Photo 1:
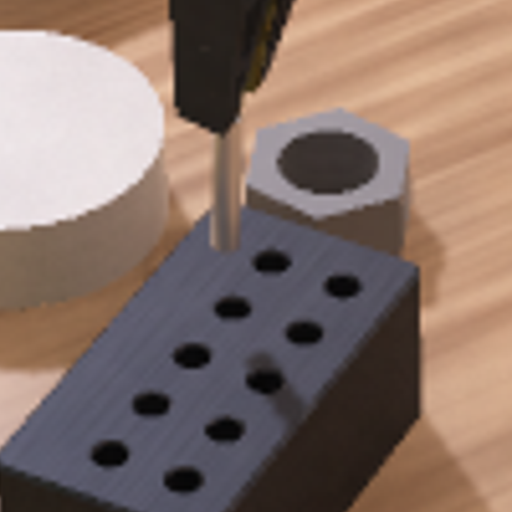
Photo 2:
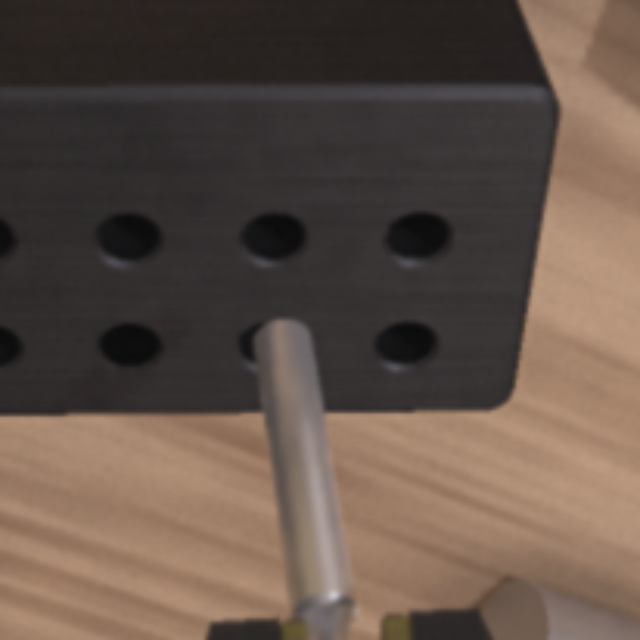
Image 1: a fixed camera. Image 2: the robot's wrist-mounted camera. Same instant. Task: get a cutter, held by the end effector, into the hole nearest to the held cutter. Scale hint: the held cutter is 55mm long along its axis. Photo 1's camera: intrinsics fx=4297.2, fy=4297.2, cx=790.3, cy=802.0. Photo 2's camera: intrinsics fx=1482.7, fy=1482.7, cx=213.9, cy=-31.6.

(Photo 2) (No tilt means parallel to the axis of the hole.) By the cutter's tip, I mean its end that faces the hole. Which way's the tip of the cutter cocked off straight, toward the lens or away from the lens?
Toward
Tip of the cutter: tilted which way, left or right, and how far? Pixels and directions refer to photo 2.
2° to the left
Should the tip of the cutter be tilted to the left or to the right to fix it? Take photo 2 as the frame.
The tip should be tilted to the right.
